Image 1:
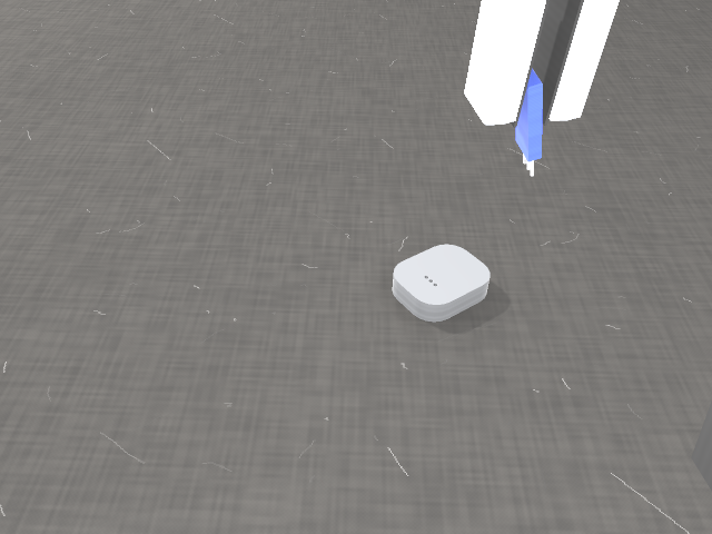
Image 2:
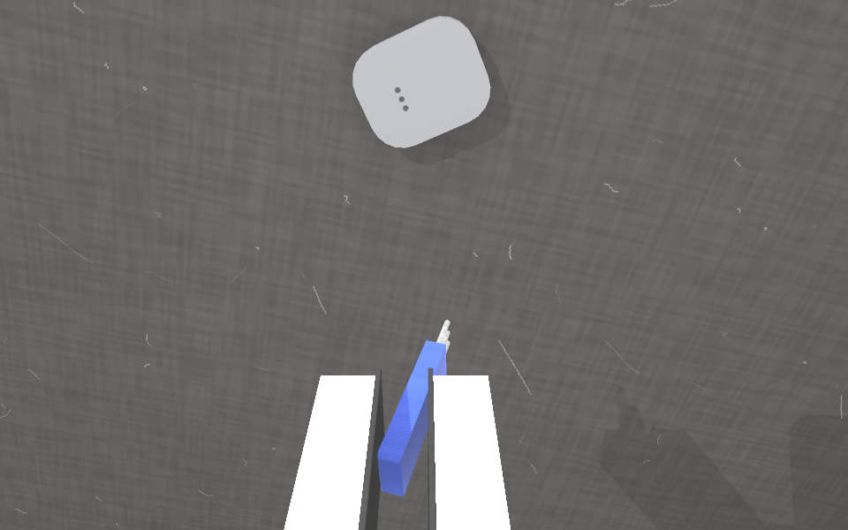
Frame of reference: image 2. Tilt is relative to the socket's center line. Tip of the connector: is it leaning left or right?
Right.
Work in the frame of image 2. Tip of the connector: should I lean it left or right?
Left.
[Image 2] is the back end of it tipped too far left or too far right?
left
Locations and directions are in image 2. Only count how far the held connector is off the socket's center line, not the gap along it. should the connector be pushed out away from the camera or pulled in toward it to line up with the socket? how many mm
pulled in toward the camera, 29.3 mm
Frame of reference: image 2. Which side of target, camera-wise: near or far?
Far.
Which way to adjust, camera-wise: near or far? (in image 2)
Near.
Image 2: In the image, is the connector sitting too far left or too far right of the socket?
Right
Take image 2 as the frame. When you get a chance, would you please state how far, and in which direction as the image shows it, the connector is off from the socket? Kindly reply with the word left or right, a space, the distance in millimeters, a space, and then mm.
right 14.9 mm
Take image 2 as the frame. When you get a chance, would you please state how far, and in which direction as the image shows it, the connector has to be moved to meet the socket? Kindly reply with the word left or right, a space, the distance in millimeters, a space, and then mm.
left 14.9 mm
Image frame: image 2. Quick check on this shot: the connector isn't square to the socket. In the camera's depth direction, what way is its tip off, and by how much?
Toward the camera, 12°
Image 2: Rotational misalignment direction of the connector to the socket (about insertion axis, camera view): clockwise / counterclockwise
clockwise
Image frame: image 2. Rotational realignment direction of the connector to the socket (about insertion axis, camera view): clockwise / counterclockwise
counterclockwise
